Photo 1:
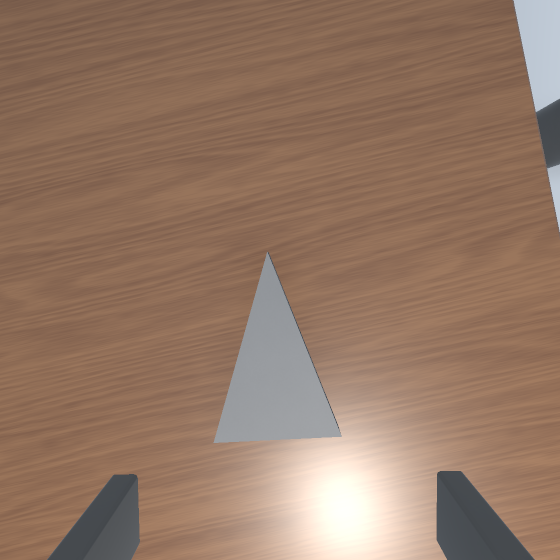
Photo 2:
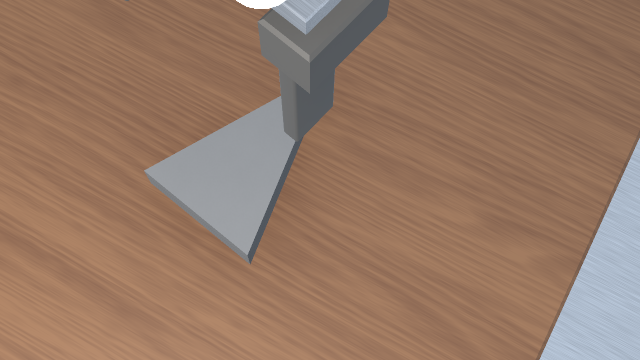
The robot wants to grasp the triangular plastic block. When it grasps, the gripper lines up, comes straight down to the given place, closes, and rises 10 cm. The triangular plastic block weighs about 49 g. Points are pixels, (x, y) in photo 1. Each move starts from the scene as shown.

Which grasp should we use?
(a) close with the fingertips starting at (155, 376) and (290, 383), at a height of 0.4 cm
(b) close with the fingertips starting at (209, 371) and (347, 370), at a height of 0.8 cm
(b)

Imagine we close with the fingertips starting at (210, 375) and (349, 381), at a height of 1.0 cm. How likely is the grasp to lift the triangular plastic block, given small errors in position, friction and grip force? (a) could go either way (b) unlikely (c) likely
c

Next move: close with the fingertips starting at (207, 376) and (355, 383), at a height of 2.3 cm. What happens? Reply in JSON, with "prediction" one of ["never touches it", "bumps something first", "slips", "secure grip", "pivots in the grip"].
{"prediction": "never touches it"}
